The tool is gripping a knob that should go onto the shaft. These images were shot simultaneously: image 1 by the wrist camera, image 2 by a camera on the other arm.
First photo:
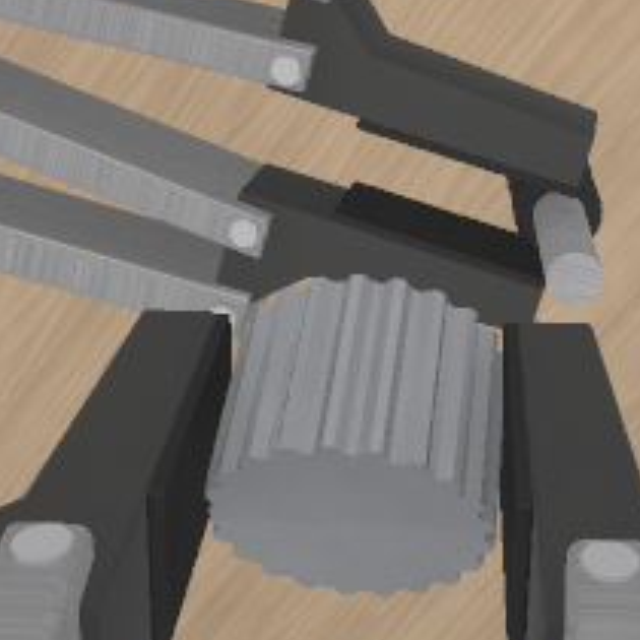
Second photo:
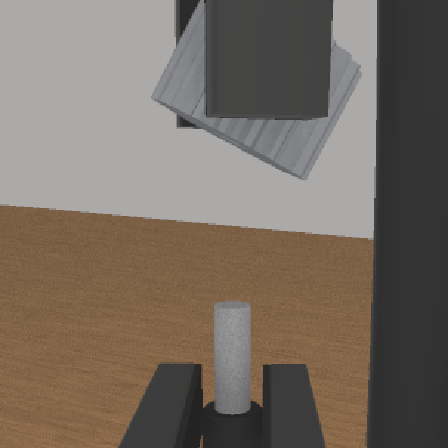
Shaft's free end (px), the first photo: (574, 279)
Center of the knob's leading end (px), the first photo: (374, 358)
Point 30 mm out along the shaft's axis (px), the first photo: (601, 384)
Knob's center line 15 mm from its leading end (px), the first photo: (356, 476)
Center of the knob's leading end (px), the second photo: (229, 140)
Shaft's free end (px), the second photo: (232, 304)
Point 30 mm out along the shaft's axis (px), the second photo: (232, 171)
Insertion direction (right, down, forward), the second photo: [-0.01, 0.99, 0.12]
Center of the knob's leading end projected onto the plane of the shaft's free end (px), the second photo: (229, 335)
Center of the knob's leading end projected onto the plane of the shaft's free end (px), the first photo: (384, 237)
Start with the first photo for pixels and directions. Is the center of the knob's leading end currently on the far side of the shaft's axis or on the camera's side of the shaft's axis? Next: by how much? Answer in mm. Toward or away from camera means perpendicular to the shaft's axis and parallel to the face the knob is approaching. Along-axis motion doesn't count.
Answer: Camera's side, 9.1 mm
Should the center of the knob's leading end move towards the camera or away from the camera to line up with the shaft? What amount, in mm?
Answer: Away, 9.1 mm
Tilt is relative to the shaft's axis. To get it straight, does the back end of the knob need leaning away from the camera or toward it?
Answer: Toward the camera
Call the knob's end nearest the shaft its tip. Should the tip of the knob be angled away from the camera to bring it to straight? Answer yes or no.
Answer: yes
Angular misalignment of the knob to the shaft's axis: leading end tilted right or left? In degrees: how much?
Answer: Right, 8°
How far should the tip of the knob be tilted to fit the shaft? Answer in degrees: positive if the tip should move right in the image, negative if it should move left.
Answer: -8°
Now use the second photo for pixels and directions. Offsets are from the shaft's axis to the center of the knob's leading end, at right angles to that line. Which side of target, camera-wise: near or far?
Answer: Near.
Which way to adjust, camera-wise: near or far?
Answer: Far.
